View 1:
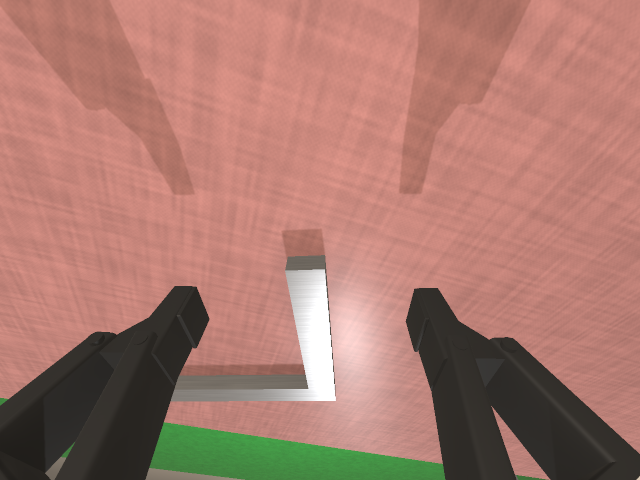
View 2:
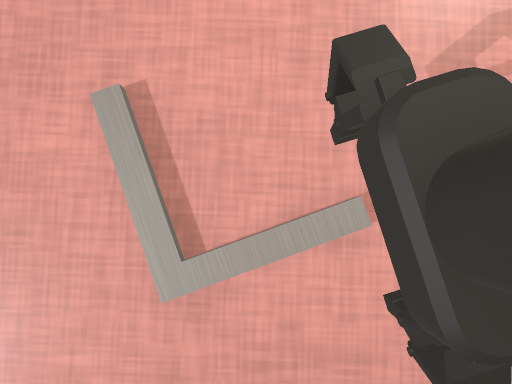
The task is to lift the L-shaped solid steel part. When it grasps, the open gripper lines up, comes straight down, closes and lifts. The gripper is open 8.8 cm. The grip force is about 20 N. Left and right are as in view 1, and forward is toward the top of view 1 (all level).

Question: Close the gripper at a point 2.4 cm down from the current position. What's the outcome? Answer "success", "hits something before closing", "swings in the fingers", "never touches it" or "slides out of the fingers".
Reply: swings in the fingers
